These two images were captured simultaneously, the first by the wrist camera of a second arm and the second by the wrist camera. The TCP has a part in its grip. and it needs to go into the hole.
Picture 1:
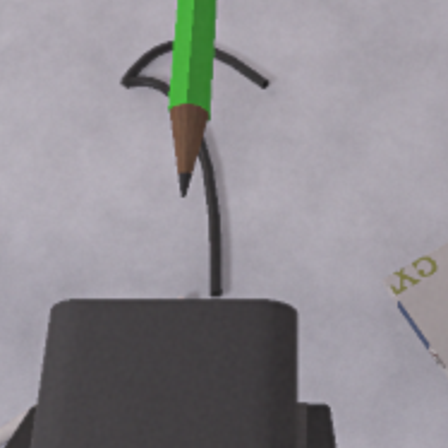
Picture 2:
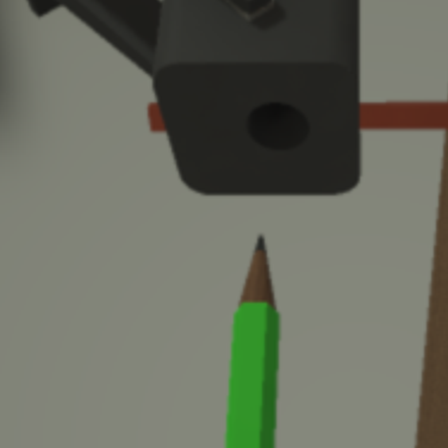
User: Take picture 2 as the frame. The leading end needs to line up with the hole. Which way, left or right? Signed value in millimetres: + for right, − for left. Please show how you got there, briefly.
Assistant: Leading end at (261, 235), hole at (278, 127)
Gap along the axis ≈ 28.7 mm
Pushed straight in, it lands at (267, 127)
Its miss has a component of 11.0 px left
Scale that way ≈ 4.63 px/mm
Offset = 11.0 / 4.63 = 2.4 mm
Final answer: 2.4
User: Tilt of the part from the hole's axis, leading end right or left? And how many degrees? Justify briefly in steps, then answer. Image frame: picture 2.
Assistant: Leading end at (261, 235)
30 mm back along its center line: (254, 365)
If it were straight, that would be at (254, 365)
The difference has a component of 0.0 px left
At about 5.3 px/mm, that's 0.0 / 5.3 = 0.0 mm
Its rear end leans asin(0.0 / 30) = 0° that way
Final answer: 0 deg
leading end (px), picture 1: (183, 196)
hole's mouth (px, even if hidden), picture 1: (175, 345)
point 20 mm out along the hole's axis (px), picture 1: (182, 243)
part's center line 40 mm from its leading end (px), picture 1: (195, 29)
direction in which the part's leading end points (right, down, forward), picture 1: [0.00, 0.90, -0.44]
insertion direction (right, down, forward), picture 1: [0.00, 0.90, -0.44]
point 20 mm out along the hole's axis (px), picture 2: (274, 201)
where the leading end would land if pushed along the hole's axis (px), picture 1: (172, 341)
